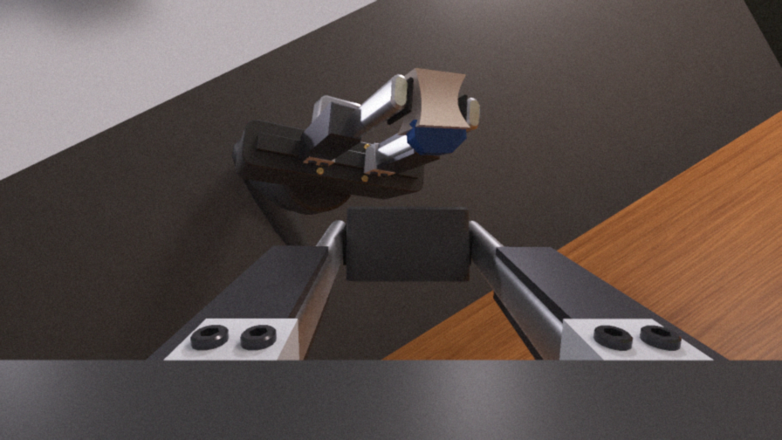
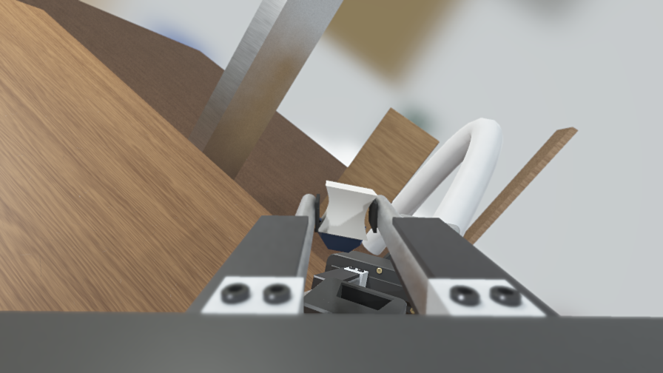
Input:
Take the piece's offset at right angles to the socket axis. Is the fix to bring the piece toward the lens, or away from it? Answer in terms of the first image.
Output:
Toward the lens, 6.9 mm.
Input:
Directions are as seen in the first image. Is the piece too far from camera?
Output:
Yes
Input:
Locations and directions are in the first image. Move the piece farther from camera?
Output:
No
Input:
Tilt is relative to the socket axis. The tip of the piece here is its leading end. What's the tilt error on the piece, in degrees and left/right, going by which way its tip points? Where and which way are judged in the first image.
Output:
4° right
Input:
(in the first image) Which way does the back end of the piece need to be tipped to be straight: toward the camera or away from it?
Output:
The back end needs to be tipped away from the camera.
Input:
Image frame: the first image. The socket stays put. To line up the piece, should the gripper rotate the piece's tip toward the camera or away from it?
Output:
Rotate the tip 4° toward the camera.
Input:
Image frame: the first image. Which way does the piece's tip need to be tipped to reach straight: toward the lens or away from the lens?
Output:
Toward the lens, by 4°.
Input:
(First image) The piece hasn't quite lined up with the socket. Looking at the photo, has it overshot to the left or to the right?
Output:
It has overshot to the right.
